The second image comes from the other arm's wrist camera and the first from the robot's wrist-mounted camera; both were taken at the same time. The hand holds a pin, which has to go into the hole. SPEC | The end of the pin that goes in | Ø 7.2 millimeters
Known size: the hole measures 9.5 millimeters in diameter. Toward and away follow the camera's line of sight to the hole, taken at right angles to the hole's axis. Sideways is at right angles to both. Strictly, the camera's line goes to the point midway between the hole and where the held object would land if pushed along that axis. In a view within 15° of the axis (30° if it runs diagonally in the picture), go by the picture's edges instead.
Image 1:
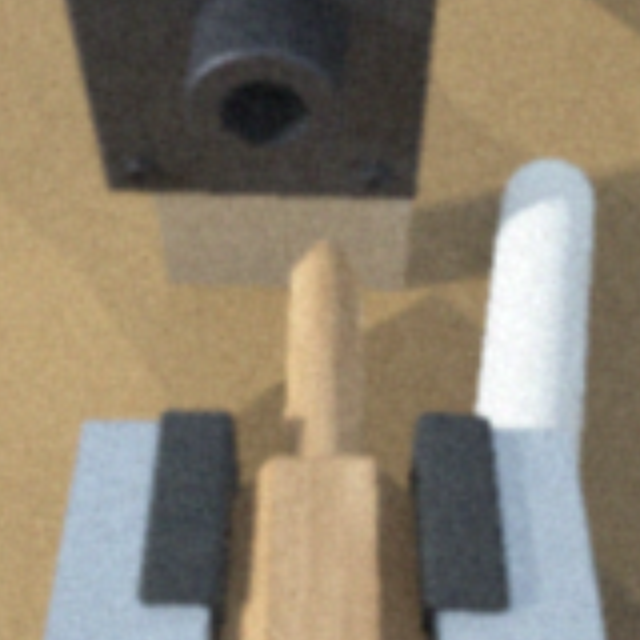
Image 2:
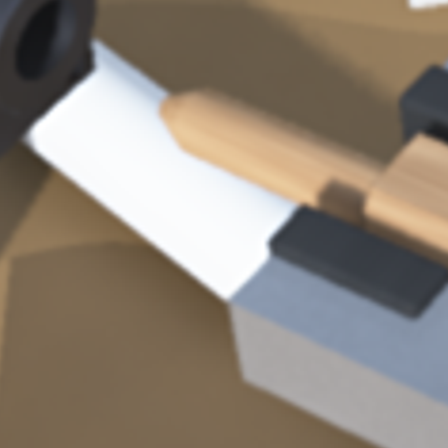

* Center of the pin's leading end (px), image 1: (326,249)
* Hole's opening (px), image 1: (263,114)
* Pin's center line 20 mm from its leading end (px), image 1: (324,401)
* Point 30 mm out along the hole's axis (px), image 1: (239,351)
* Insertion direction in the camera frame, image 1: [0.06, -0.81, 0.58]
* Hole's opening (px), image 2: (45,38)
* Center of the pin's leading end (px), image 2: (165,107)
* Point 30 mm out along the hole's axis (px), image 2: (268,160)
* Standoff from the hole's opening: 9 mm
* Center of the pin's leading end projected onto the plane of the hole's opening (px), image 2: (100,71)
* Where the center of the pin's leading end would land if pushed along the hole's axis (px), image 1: (329,185)
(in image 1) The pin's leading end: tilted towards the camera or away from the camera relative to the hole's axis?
Away
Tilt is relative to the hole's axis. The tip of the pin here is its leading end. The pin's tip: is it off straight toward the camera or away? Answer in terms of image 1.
Away, by 4.4°.
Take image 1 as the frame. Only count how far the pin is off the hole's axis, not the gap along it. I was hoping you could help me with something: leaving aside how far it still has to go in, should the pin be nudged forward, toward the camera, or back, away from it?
forward
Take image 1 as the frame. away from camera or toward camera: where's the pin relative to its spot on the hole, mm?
away from camera, 10 mm
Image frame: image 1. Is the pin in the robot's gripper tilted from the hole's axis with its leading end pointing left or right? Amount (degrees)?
1.4 degrees left
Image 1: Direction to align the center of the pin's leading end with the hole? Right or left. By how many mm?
8 mm left
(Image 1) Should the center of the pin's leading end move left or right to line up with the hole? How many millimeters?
8 mm left
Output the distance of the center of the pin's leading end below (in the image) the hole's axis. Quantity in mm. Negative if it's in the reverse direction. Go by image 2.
0
